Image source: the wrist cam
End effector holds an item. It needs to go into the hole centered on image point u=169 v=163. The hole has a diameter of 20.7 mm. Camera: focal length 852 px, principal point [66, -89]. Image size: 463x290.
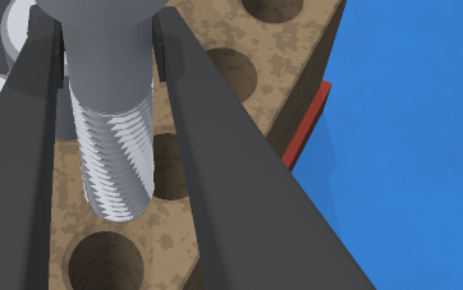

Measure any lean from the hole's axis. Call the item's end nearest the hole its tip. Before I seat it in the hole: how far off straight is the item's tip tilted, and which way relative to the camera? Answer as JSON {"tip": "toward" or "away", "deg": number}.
{"tip": "toward", "deg": 2}
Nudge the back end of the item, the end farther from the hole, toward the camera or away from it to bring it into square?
Toward the camera
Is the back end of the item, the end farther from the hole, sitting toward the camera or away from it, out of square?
Away from it
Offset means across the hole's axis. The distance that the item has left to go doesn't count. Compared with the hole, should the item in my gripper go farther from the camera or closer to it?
It should go farther from the camera.
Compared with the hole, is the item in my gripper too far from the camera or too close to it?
It's too close to the camera.
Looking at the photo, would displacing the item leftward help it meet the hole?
No
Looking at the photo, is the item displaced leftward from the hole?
Yes
